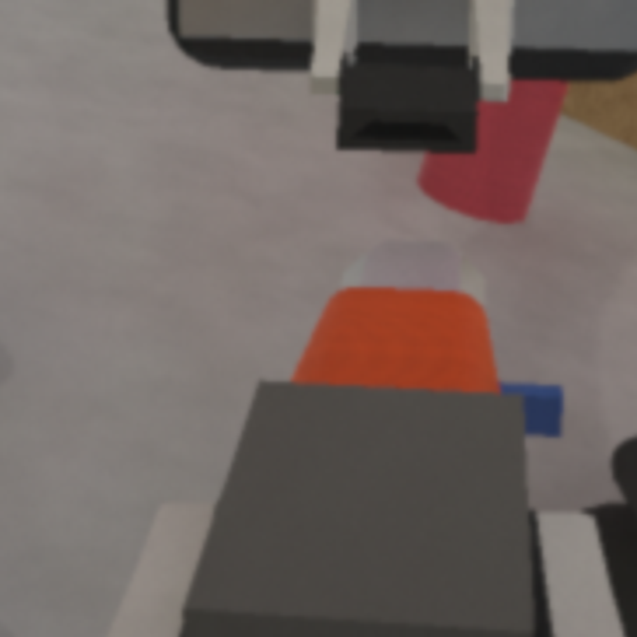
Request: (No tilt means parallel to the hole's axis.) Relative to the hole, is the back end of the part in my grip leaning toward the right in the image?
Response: No

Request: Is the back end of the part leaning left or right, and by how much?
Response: Left, 3°

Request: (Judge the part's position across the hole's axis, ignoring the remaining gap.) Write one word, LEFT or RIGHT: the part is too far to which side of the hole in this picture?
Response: RIGHT
